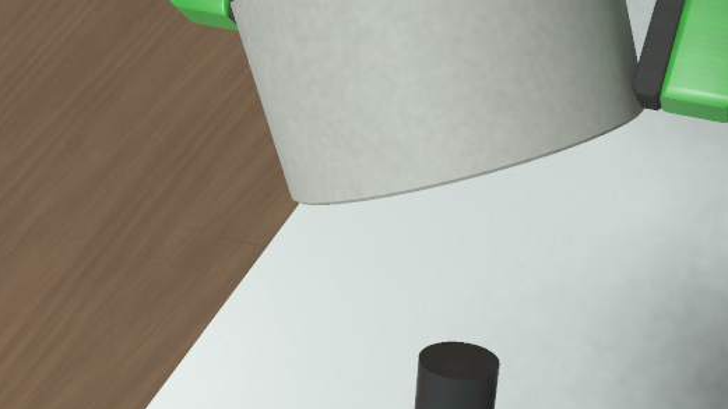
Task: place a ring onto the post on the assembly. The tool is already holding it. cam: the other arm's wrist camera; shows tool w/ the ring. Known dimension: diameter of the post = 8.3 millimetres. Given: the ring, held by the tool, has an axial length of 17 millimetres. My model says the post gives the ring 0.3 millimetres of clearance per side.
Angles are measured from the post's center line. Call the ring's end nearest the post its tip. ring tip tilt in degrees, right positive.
20

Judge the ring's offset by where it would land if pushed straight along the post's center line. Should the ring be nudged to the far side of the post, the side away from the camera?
Yes

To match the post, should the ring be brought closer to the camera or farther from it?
Farther

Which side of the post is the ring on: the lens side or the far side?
the lens side

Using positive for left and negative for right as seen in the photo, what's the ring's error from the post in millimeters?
+1.2 mm

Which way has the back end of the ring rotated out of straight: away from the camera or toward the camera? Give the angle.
Away from the camera, 8°
